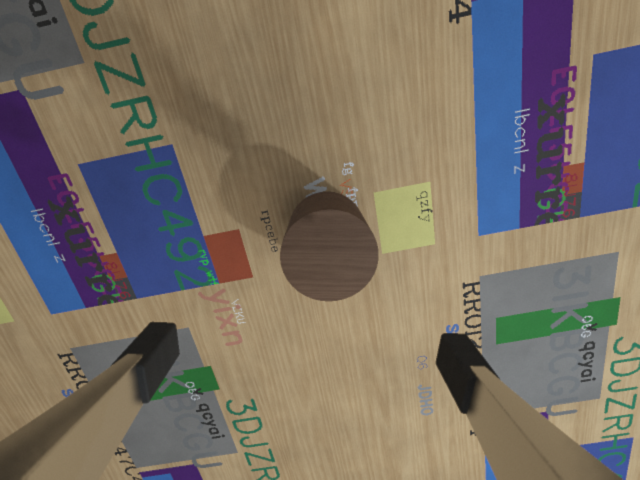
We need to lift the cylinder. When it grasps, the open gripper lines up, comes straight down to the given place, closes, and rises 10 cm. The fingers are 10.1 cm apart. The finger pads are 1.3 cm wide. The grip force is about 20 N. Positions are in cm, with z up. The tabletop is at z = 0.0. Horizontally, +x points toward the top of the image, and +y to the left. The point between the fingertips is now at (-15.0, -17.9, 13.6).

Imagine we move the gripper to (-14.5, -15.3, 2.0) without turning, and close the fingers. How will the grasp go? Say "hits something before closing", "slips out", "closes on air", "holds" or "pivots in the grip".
hits something before closing
